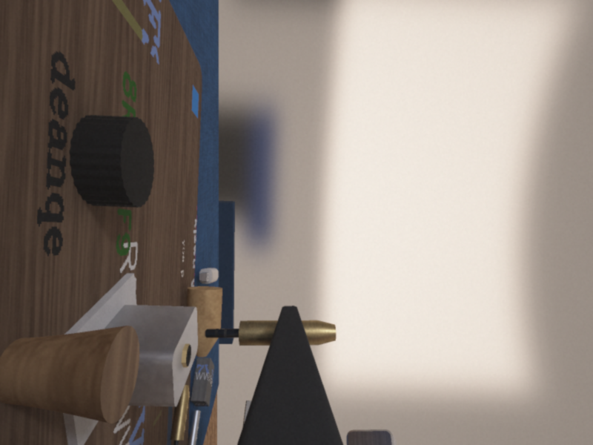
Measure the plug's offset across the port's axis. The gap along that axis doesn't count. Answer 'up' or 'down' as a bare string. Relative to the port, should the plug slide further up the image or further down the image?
down

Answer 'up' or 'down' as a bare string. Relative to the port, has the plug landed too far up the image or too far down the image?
up

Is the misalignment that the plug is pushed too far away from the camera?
No

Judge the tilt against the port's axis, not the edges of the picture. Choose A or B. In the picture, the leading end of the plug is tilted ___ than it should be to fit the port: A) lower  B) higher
A

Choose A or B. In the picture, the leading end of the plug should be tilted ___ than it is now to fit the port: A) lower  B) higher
B

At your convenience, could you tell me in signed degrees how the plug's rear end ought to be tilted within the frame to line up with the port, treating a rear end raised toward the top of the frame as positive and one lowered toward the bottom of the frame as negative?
-2°
